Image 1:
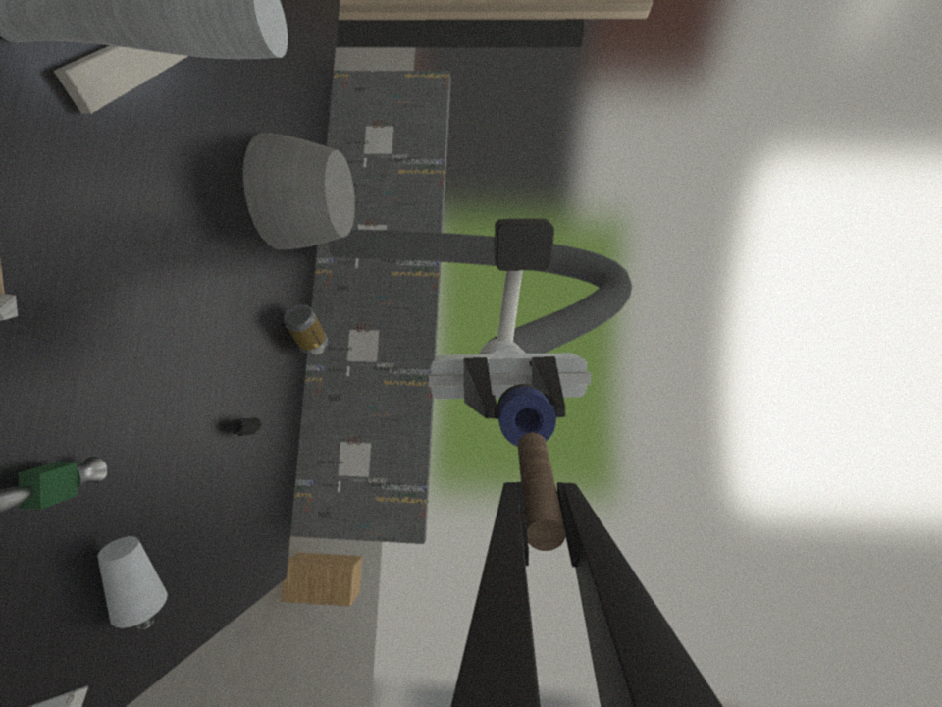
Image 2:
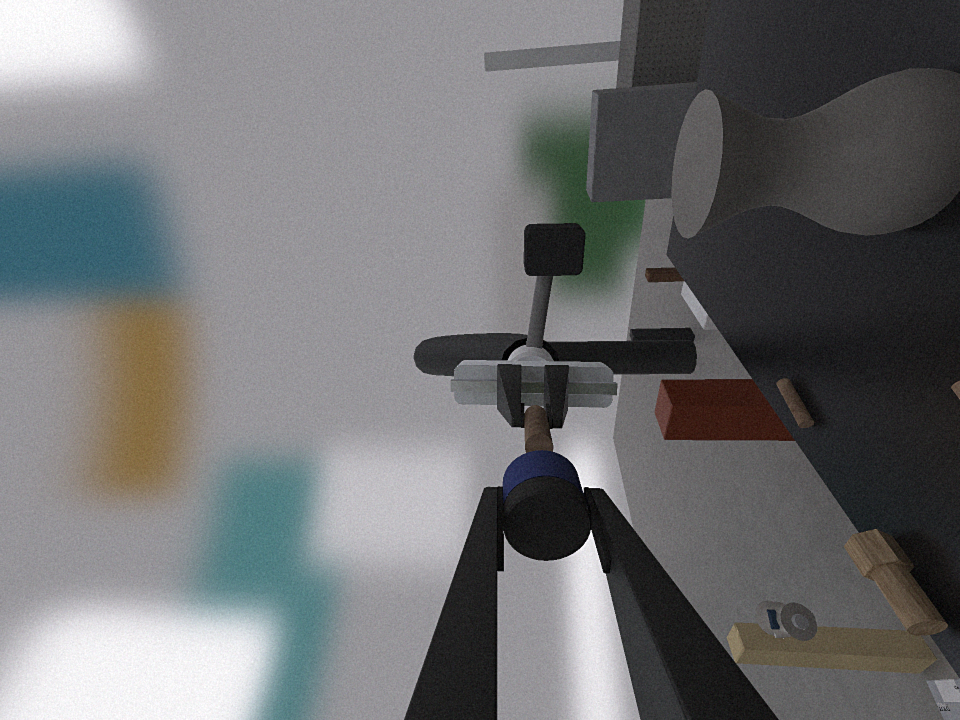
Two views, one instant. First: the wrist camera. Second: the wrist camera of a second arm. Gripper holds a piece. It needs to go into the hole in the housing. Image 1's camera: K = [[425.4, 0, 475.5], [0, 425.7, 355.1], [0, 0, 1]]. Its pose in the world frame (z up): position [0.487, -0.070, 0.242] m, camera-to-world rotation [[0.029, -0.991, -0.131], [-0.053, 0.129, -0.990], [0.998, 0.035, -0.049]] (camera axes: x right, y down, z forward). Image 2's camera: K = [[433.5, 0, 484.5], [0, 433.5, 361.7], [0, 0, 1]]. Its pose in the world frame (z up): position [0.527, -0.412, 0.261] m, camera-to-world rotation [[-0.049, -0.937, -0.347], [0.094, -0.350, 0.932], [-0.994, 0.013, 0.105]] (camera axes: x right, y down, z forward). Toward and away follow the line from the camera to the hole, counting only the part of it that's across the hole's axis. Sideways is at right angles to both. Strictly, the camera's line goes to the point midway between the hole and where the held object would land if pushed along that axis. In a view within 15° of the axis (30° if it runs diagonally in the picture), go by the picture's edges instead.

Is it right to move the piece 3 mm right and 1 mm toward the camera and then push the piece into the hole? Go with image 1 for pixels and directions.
No. Tilt the piece's rear end 8 degrees right and 10 degrees toward the camera, pivoting on its tip. Then make that move, and guide it straight in.
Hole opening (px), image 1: (527, 421)
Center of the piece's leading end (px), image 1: (531, 445)
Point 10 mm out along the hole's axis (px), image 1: (530, 427)
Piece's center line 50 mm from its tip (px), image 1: (545, 530)
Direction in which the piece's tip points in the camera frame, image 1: [0.04, -0.34, 0.94]
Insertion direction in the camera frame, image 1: [-0.01, -0.13, 0.99]
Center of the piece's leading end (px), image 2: (539, 447)
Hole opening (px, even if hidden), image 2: (540, 482)
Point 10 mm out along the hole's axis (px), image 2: (538, 467)
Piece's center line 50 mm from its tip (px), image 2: (535, 417)
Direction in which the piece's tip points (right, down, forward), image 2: [-0.08, 0.14, -0.99]
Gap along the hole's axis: 28 mm
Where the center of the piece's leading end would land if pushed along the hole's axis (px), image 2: (545, 487)
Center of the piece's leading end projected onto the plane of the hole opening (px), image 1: (523, 425)
